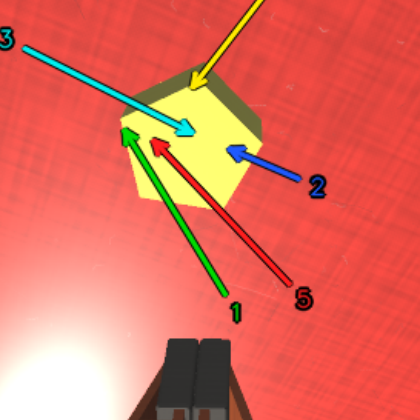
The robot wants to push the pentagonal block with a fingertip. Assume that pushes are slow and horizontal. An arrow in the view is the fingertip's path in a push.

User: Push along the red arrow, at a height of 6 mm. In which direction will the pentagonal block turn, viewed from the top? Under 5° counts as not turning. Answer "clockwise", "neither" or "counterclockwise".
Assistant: clockwise
